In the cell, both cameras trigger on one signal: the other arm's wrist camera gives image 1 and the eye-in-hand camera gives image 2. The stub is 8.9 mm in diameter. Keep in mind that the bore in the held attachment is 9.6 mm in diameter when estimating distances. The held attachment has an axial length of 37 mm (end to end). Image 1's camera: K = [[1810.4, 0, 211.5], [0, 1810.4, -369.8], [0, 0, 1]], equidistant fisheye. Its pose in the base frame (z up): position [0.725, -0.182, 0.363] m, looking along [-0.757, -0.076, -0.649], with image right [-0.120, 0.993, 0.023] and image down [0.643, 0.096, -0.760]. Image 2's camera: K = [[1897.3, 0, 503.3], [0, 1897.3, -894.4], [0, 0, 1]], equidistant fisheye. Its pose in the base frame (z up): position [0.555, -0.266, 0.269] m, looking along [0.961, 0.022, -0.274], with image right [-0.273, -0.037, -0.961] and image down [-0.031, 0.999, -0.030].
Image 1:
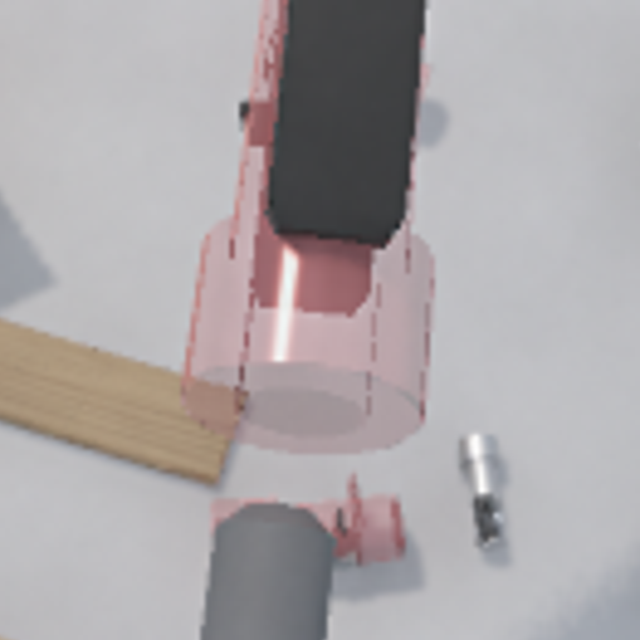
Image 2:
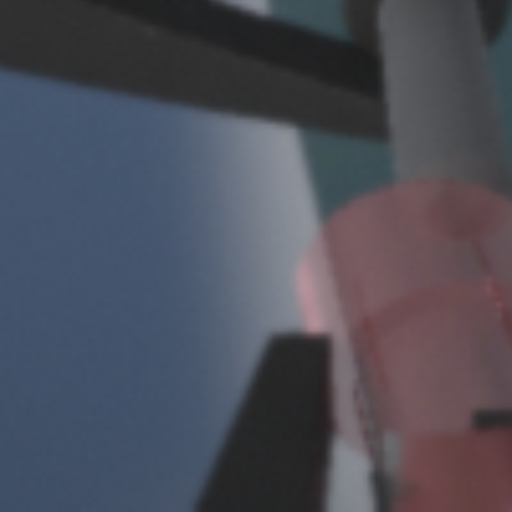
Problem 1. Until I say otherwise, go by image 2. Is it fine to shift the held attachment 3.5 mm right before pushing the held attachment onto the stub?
Not yet. Tilt the held attachment's tail end 7° left, pivoting on its leading end. Then make that move, and slide it straight on.

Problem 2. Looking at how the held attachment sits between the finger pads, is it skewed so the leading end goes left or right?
left
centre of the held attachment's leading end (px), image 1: [301, 413]
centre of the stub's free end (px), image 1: [278, 510]
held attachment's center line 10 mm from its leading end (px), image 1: [314, 293]
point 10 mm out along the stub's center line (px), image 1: [292, 384]
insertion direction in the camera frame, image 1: [-0.12, 0.76, -0.64]
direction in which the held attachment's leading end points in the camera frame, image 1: [-0.12, 0.68, -0.72]
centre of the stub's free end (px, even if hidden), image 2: [459, 213]
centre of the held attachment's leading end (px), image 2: [420, 274]
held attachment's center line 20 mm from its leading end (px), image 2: [479, 447]
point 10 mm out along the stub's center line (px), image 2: [472, 289]
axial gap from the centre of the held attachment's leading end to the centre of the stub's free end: 6.8 mm
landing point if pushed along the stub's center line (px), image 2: [414, 223]
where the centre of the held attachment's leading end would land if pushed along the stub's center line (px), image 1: [291, 501]
